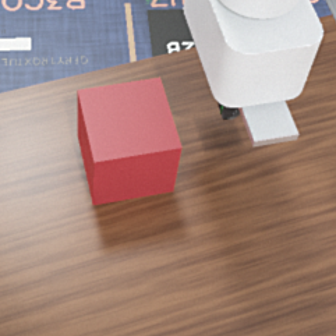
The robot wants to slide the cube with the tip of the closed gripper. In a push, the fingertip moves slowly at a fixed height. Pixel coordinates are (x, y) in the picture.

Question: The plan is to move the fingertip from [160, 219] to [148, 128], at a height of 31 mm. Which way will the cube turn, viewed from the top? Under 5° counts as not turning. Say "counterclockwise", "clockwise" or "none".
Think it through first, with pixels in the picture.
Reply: In the picture, it goes mostly up.
The center of mass is at [126, 141]. Projected to the push's height, it's at [126, 135].
The push's line passes right of the center of mass.
Pushing up, right of the center of mass, turns it counterclockwise.
Answer: counterclockwise
